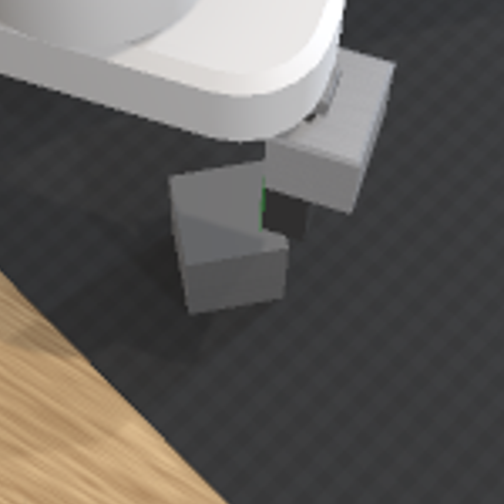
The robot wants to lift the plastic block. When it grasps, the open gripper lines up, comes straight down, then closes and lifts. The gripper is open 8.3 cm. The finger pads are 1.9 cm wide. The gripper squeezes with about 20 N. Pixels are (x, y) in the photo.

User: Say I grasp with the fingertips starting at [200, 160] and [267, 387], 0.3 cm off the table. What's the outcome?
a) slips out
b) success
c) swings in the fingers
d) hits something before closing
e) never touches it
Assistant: b
